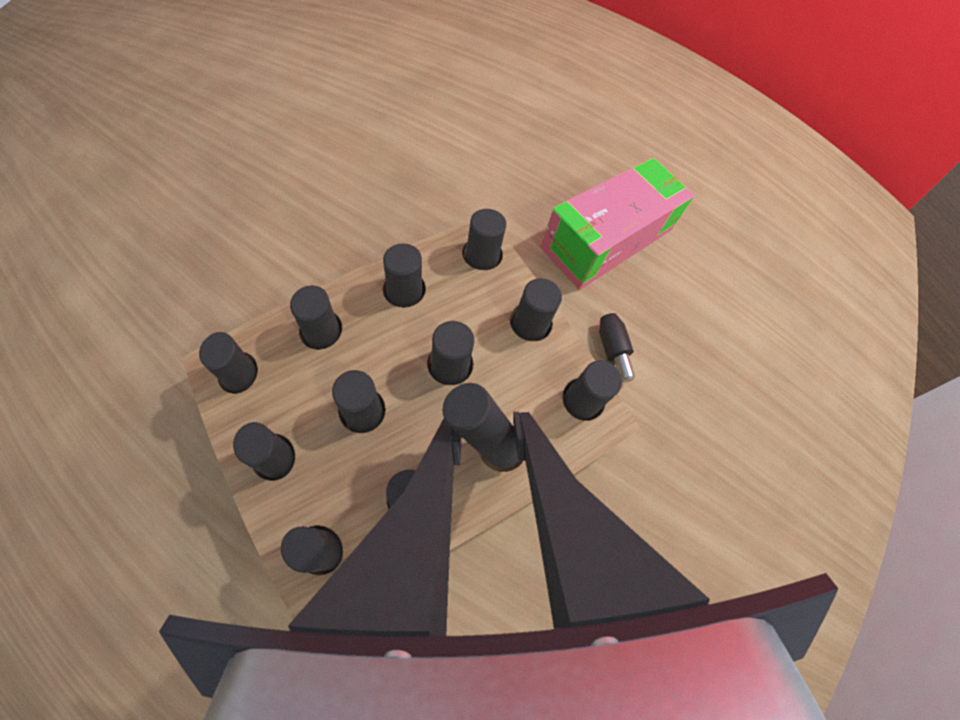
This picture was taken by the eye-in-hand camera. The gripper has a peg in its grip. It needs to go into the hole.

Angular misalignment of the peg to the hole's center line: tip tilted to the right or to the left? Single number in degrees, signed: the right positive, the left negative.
24
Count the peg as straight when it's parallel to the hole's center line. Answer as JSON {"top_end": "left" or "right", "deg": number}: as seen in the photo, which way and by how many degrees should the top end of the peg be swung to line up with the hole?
{"top_end": "right", "deg": 24}
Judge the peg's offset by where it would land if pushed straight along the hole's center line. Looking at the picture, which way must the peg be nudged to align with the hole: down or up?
Up
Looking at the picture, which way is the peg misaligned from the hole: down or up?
Down
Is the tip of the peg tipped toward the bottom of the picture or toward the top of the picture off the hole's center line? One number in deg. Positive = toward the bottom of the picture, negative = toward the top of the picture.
5
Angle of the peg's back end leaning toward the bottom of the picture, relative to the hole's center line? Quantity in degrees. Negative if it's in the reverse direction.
-5
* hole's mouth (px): (502,447)
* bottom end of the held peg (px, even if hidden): (504,448)
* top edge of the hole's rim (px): (502,424)
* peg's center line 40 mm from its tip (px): (472,413)
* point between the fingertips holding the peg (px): (487,423)
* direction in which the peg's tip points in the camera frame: [0.32, 0.44, 0.84]
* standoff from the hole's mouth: 5 mm
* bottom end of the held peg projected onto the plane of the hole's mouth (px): (503,451)
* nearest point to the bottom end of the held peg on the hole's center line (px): (504,445)
